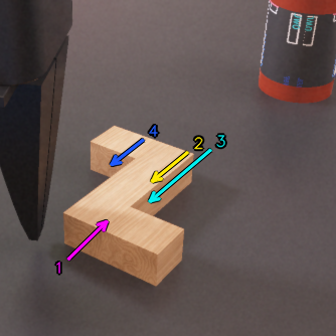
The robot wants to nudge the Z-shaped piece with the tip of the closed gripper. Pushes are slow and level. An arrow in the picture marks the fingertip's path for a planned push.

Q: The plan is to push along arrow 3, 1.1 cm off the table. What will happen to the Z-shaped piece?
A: It slides, and turns clockwise by about 20° (seen from above).
